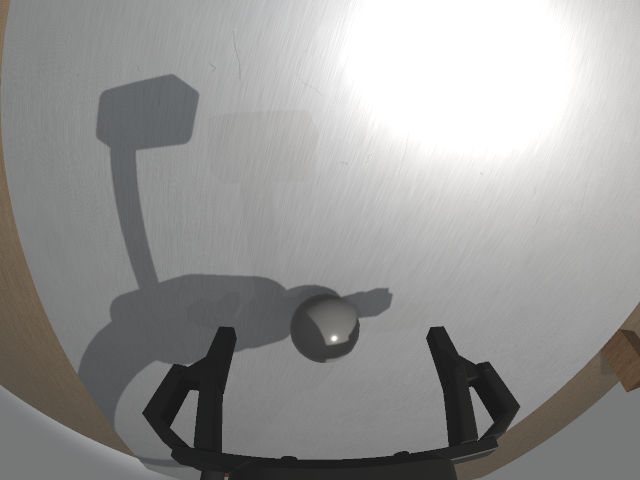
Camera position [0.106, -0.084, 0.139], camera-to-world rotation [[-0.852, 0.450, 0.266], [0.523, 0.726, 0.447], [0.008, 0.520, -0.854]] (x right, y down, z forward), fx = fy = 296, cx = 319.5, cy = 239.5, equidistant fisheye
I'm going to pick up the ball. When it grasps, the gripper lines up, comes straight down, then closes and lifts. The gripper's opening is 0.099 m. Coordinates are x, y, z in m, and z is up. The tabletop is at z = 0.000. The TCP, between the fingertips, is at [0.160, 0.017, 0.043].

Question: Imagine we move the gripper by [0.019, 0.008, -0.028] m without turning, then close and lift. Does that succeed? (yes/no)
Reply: yes
